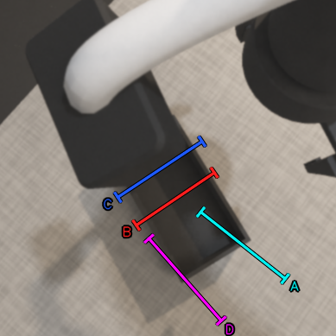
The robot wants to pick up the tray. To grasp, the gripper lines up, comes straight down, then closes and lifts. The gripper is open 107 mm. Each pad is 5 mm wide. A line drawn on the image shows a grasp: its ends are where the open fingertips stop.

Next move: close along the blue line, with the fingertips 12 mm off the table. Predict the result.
It's held firmly, and lifts cleanly.
